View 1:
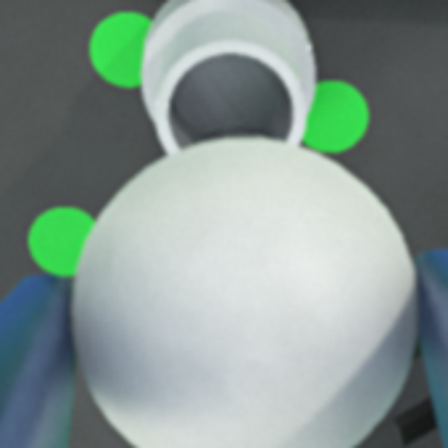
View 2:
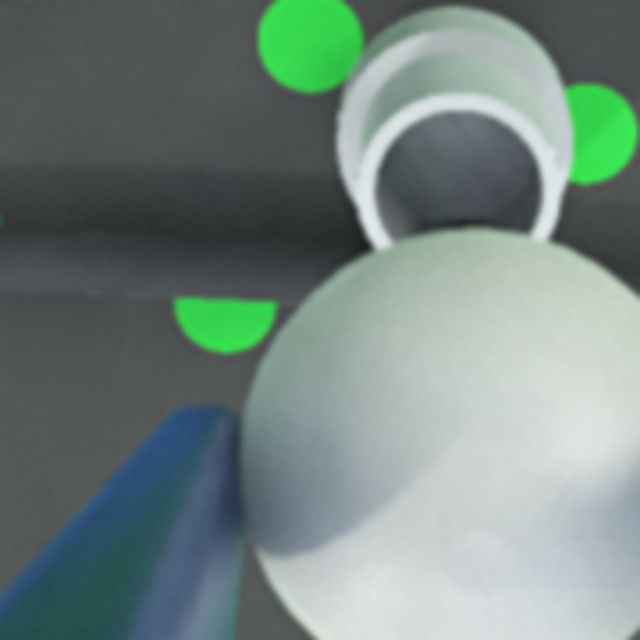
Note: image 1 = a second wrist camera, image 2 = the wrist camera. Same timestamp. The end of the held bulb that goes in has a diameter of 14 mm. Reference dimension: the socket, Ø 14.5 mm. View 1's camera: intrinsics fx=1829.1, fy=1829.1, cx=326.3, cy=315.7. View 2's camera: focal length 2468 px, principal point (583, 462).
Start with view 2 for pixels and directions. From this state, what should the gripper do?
It's lined up and straight, so push it straight in.
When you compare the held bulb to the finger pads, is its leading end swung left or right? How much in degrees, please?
0°
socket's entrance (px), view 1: (231, 114)
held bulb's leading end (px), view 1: (235, 191)
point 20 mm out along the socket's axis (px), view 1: (234, 169)
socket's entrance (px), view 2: (459, 192)
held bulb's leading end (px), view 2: (466, 300)
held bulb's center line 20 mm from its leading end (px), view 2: (471, 398)
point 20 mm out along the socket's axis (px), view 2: (464, 266)
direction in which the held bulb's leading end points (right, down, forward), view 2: [-0.06, -0.39, 0.92]
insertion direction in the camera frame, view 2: [-0.07, -0.39, 0.92]
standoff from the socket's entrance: 27.7 mm
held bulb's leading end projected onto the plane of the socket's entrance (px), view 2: (459, 194)
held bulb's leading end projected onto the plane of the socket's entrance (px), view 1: (231, 113)
